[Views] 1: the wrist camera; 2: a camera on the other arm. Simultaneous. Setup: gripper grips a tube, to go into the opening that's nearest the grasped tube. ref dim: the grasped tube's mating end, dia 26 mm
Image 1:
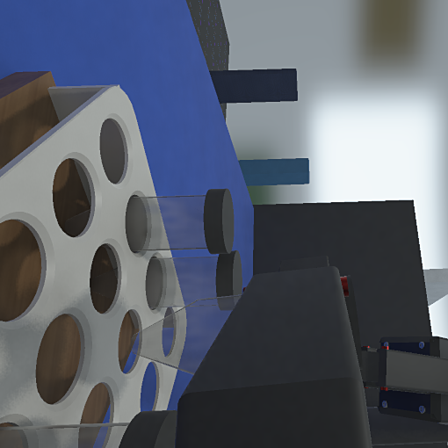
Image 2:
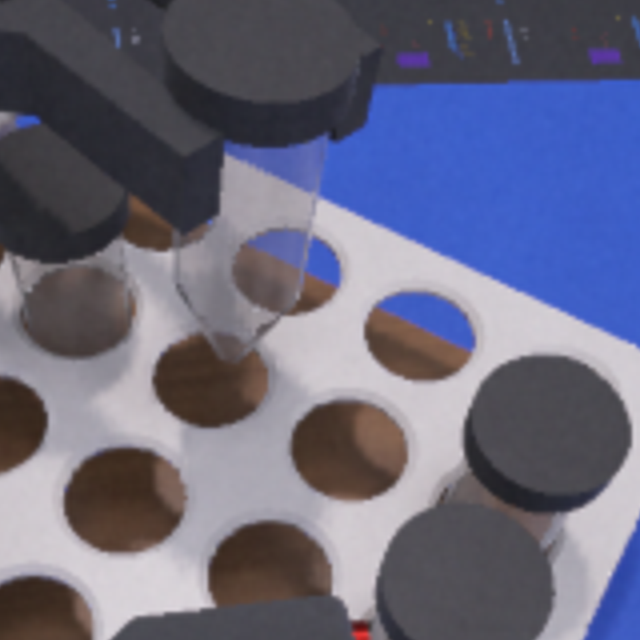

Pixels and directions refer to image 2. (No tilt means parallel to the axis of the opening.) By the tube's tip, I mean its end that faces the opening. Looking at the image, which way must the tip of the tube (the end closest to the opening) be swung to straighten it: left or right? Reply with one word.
right

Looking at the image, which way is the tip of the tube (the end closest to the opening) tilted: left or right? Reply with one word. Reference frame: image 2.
left

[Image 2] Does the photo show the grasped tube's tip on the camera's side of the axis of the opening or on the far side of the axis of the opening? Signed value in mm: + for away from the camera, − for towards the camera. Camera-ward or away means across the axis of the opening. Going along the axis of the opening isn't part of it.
-6.6

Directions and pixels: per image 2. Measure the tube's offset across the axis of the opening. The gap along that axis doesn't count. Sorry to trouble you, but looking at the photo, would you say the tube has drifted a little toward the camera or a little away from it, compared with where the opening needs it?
toward

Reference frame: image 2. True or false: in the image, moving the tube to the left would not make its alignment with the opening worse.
True

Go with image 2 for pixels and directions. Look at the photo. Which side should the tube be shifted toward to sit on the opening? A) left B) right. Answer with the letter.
A

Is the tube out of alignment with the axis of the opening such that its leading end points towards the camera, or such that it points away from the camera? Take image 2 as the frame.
towards
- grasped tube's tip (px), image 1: (134, 344)
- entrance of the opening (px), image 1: (67, 357)
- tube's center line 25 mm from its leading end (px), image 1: (206, 336)
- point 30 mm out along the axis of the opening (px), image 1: (158, 354)
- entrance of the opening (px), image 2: (210, 374)
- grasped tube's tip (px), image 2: (230, 350)
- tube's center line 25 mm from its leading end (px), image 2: (239, 270)
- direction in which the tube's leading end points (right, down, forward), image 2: [-0.11, 0.46, 0.88]
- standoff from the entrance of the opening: 19.0 mm
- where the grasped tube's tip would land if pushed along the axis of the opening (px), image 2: (229, 397)
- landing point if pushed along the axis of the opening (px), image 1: (80, 345)

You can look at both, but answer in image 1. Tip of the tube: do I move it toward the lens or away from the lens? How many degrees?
Toward the lens, 4°
